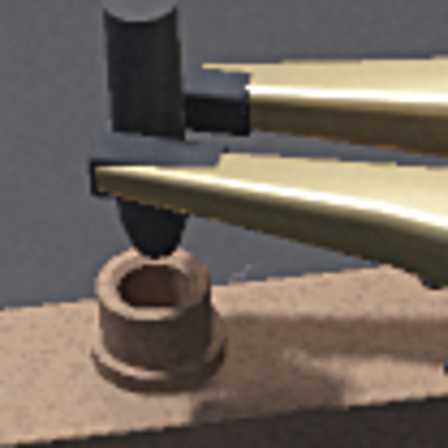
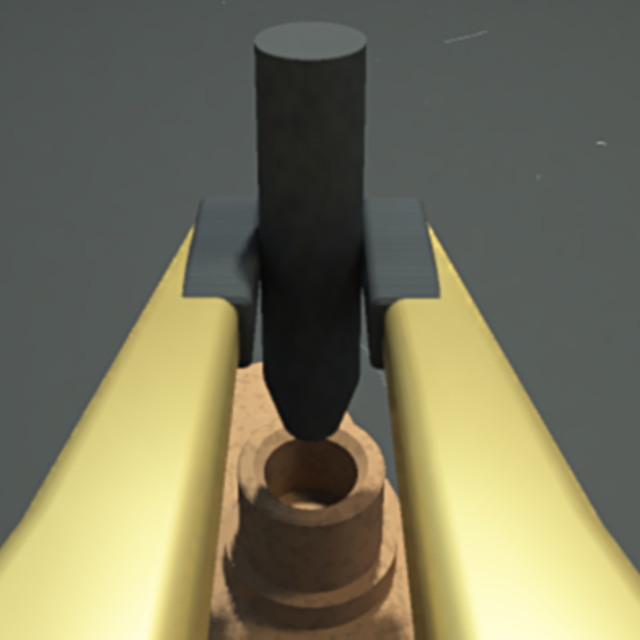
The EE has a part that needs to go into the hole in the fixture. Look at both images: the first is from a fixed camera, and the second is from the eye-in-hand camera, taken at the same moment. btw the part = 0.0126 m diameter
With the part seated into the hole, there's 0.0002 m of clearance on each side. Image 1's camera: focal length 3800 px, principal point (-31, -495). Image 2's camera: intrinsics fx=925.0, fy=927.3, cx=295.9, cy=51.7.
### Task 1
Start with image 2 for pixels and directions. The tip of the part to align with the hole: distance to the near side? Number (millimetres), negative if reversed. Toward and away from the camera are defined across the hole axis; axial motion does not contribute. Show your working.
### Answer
Image 2: tip at (311, 419), hole at (310, 463)
Image 1: tip at (156, 244), hole at (153, 281)
Let g be the gap along the axis, d the offset away from image 2's camera, and s the offset to the right in image 2
s ≈ 0.1 mm
In image 2 it looks 5.2 mm out along the axis: 0.73 g + 0.69 d = 5.2
In image 1 it looks 1.1 mm across the axis (right is positive): -0.95 d + 0.3 s = 1.1
Solving: g = 8.2 mm, d = -1.1 mm
Answer: -1.1

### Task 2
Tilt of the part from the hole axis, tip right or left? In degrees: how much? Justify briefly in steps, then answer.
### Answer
Tip at (311, 419)
50 mm back along its center line: (310, 62)
If it were straight, that would be at (311, 60)
The difference has a component of 1.4 px left
At about 8.87 px/mm, that's 1.4 / 8.87 = 0.2 mm
Its back end leans asin(0.2 / 50) = 0° that way
Answer: 0°

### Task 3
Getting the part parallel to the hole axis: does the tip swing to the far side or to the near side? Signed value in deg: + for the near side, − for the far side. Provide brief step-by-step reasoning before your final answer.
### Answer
If it were straight, the part would be seen about 49° from end-on
It's seen about 48° from end-on
Its back end leans 49 - 48 = 1° to the near side, so its tip points to the far side
Answer: 1

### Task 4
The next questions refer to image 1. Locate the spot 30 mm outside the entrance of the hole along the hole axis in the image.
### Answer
(142, 144)

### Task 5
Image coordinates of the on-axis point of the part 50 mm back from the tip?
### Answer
(140, 12)

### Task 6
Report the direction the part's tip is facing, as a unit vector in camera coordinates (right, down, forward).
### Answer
[0.08, 0.88, 0.47]

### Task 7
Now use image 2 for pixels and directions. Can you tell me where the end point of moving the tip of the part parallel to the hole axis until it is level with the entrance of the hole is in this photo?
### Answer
(311, 469)

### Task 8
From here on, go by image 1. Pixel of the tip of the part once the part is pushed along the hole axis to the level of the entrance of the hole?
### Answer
(159, 281)
